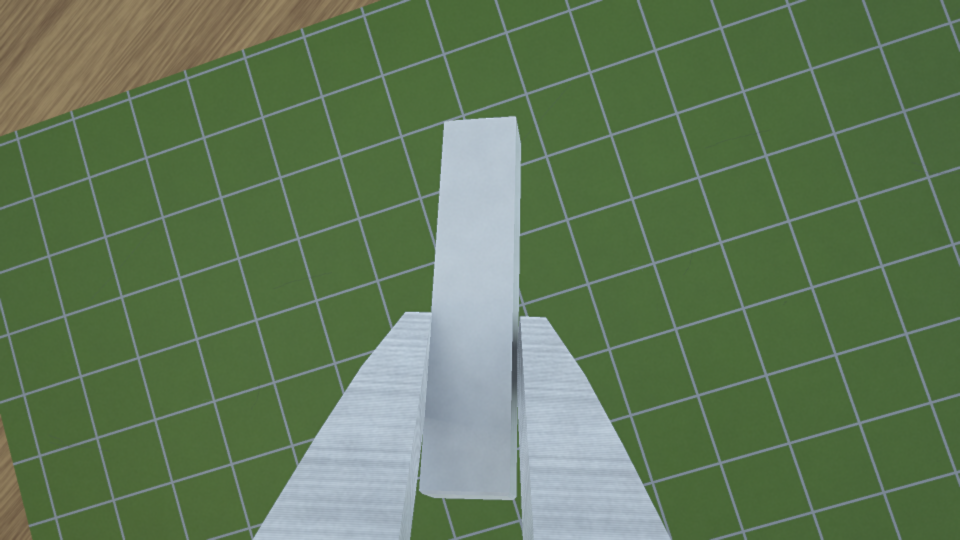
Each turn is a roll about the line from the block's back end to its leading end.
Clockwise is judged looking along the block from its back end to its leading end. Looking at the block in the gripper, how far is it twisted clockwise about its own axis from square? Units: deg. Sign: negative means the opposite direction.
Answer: -10

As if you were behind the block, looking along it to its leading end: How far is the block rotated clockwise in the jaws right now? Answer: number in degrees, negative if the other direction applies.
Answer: -10

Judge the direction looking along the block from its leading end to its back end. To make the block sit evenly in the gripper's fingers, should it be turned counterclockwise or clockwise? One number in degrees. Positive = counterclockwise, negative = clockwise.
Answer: 10

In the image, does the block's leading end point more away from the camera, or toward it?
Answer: away
